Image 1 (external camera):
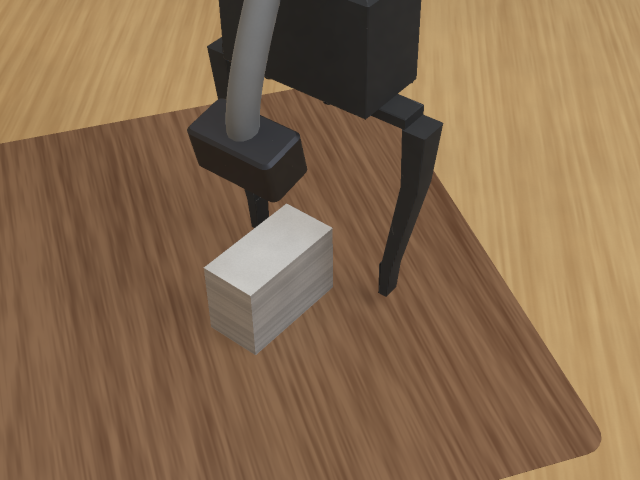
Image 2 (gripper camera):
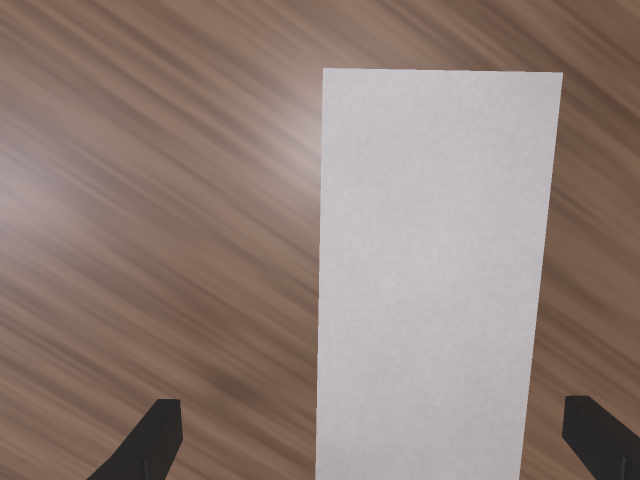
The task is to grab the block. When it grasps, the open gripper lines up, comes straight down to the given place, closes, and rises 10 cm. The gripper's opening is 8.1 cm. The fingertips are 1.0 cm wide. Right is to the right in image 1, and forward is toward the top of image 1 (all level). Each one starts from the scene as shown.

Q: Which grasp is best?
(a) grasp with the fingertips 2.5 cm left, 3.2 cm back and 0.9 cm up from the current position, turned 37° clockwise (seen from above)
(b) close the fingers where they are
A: (a)

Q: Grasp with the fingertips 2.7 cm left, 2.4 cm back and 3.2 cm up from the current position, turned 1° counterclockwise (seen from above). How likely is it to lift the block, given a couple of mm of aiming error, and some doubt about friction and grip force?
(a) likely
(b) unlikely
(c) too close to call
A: b

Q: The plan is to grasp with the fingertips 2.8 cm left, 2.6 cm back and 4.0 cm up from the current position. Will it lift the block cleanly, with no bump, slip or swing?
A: No.
